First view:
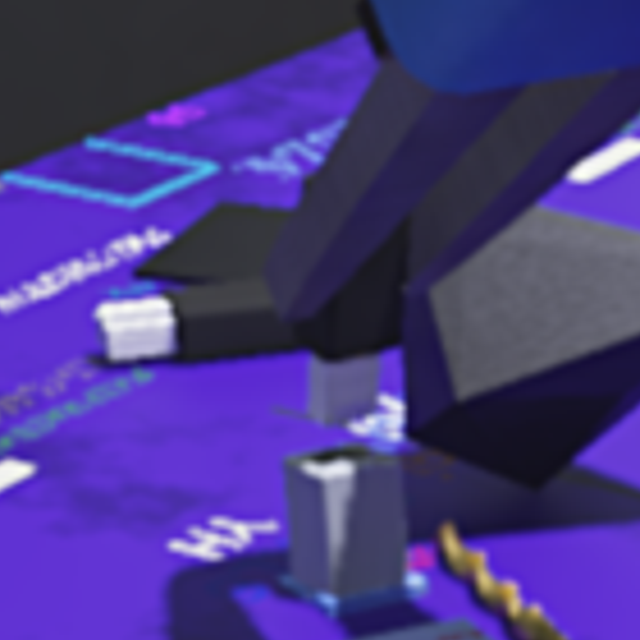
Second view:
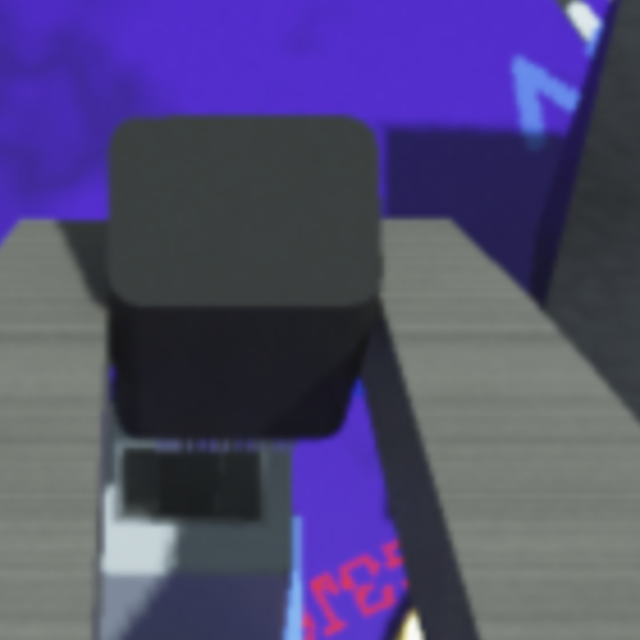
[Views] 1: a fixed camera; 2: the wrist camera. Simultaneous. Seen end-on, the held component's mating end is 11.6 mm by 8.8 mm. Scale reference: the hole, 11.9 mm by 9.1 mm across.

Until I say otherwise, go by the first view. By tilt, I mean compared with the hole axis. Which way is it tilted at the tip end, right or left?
left
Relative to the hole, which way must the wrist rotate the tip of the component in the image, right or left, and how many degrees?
Right, 7 degrees
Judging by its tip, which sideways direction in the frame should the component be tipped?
Right
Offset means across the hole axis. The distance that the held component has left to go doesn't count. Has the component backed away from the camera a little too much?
Yes
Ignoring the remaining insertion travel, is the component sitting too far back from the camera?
Yes.
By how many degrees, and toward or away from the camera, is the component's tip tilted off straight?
14 degrees, away from the camera.
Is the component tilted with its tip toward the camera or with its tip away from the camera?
It's tilted 14° with its tip away from the camera.
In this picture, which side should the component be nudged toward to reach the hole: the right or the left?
It should be nudged toward the left.
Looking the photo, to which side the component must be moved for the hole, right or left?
Left
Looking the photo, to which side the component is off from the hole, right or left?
Right
